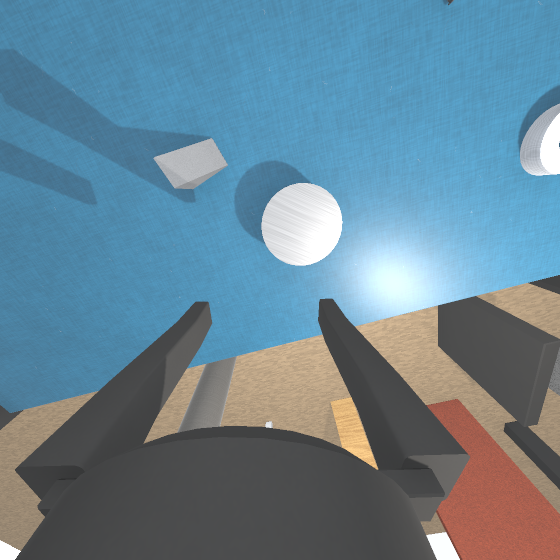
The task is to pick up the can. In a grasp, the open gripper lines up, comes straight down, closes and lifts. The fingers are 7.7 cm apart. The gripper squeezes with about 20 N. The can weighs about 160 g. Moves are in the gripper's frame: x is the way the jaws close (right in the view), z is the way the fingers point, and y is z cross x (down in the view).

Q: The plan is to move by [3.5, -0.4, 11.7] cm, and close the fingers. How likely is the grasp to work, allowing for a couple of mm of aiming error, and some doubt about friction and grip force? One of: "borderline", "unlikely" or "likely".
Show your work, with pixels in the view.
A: Open fingertips: [267, 258] and [329, 257]
Their height above the table: 1.2 cm
Way in: clear.
The fingers overlap it by 2.3 cm from their tips.
They meet a corner or a slope.
That's too steep for friction to hold.
Answer: unlikely

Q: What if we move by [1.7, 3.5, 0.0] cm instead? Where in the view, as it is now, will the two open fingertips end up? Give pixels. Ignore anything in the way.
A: [238, 351] and [337, 349]

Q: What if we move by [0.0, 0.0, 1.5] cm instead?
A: [216, 303] and [315, 300]

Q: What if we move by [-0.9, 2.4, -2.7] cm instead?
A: [190, 368] and [311, 365]

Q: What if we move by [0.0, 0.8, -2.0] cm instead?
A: [203, 339] and [323, 336]
